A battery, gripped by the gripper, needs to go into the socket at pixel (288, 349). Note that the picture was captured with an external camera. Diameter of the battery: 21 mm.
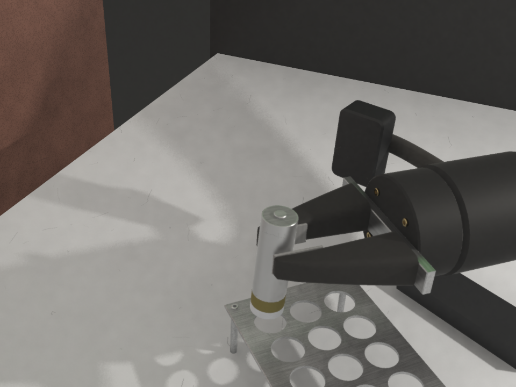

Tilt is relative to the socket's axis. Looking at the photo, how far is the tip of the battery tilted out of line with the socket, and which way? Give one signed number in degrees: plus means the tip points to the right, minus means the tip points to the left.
-3°
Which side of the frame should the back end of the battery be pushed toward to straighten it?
Left
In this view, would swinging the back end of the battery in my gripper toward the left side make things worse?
No
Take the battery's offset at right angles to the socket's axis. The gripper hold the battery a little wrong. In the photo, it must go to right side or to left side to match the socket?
Right side
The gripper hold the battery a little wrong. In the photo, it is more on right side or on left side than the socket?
Left side
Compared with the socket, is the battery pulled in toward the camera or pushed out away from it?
Pushed out
